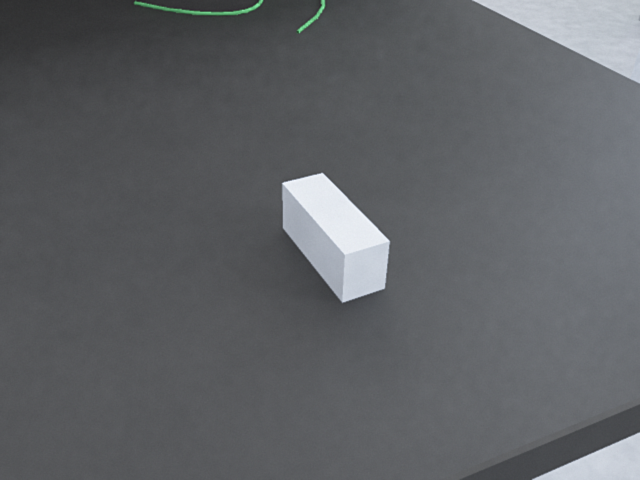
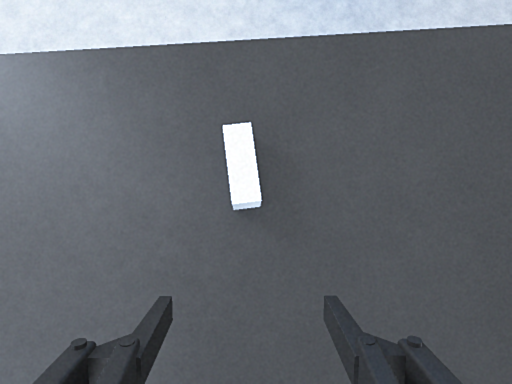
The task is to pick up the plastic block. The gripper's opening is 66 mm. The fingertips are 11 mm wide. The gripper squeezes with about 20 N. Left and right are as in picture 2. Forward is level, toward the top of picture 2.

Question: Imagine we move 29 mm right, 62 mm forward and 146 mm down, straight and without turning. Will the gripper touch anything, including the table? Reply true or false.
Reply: false

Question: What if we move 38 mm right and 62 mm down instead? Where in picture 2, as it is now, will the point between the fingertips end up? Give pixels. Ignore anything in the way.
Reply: (310, 296)

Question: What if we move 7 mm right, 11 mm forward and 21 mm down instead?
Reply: (262, 279)

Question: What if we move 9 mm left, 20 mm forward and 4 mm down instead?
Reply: (229, 261)

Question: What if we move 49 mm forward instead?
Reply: (248, 198)

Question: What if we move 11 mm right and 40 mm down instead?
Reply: (267, 299)

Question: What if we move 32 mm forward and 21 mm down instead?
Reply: (248, 237)

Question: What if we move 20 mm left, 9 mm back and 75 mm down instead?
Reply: (217, 308)
